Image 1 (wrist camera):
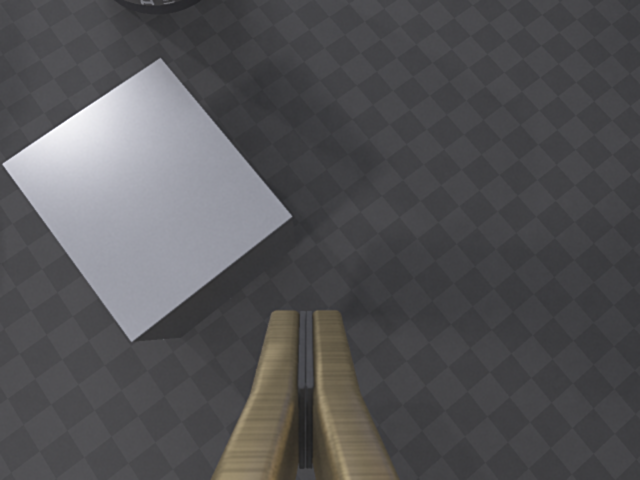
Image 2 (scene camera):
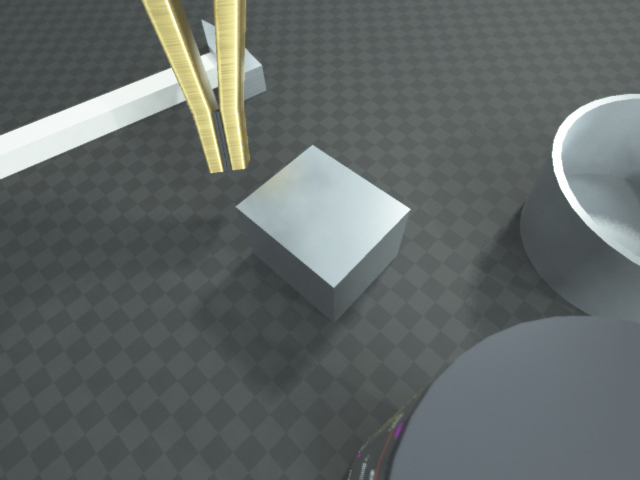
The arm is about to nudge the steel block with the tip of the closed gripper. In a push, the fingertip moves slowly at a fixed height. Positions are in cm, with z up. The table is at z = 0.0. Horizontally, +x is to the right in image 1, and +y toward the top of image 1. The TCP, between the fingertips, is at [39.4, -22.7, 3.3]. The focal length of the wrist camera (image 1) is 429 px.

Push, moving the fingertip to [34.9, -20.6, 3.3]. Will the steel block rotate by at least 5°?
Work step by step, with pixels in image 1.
The push goes from [306, 347] to [142, 268].
In image 1, it goes mostly left.
The center of mass is at [171, 211]. Projected to the push's height, it's at [158, 200].
The push's line passes below the center of mass.
Pushing left, below the center of mass, turns it clockwise.
Answer: Yes.

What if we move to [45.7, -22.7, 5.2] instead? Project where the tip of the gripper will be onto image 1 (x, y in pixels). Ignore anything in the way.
[580, 350]
